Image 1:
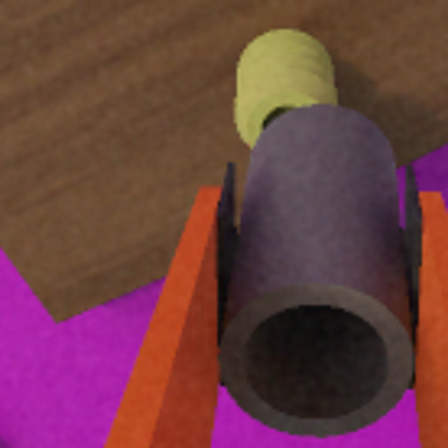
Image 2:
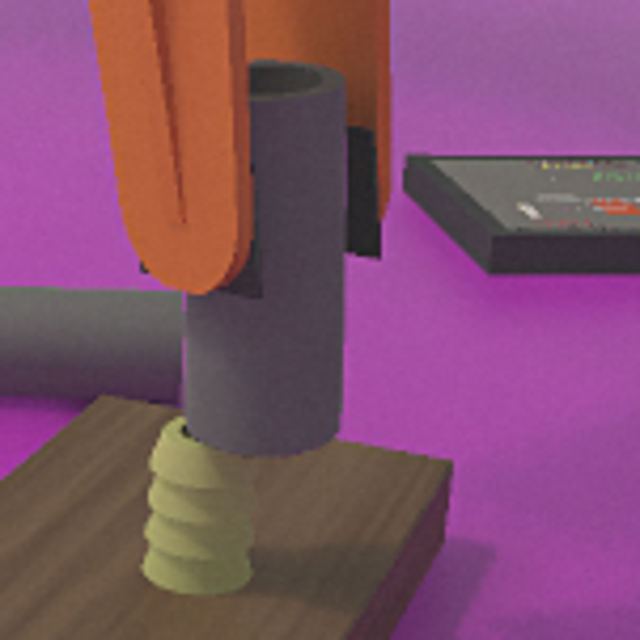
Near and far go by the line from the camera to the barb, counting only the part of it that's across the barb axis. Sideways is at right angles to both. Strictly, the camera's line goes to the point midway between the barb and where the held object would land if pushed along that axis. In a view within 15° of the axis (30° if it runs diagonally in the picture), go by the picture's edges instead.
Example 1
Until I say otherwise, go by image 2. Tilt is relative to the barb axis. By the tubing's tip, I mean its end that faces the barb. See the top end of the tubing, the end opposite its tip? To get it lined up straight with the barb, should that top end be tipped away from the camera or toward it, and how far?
Away from the camera, 2 degrees.

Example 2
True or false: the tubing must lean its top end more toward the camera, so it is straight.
False

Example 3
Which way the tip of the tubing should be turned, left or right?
It should be turned to the left.

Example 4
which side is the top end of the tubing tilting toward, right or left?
left

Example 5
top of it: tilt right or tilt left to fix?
right

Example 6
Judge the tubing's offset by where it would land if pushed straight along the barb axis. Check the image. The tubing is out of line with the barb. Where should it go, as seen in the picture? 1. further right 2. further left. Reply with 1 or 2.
2

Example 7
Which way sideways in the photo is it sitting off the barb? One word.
right
